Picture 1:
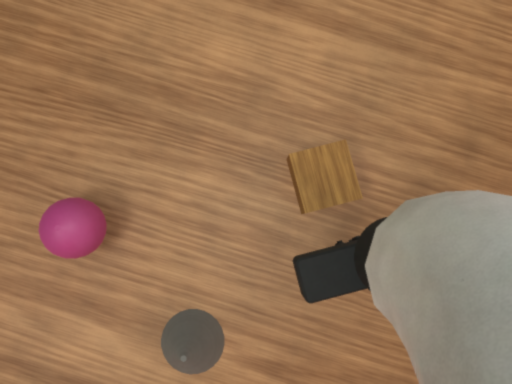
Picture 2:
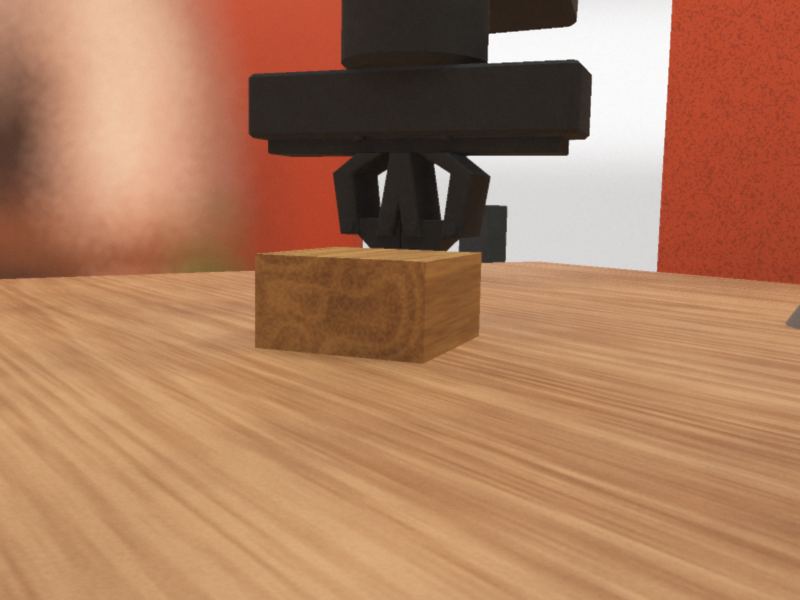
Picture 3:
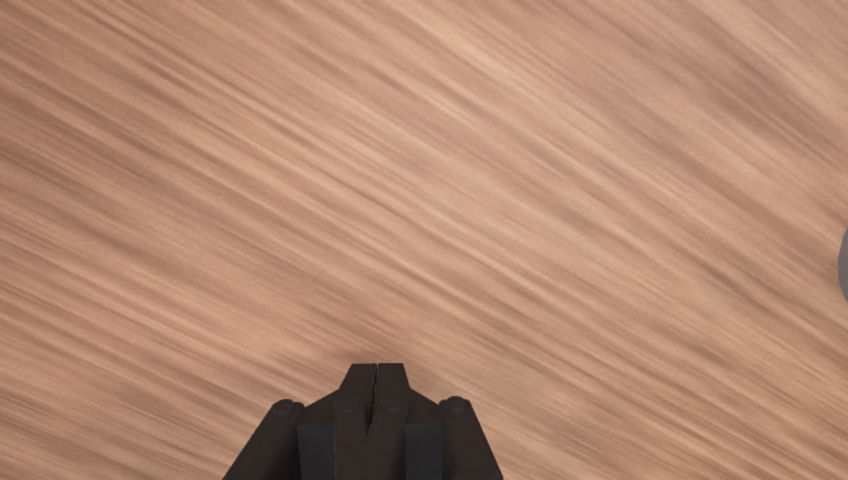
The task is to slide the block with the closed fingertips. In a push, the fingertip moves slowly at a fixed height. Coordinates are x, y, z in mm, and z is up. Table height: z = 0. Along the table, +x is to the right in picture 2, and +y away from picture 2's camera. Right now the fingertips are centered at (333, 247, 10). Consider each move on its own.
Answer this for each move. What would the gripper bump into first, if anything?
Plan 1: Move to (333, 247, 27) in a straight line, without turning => Nothing
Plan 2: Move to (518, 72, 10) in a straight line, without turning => The ball
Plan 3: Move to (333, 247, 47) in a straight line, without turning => Nothing
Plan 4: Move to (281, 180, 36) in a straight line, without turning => The block
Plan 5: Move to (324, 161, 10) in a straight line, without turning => The block
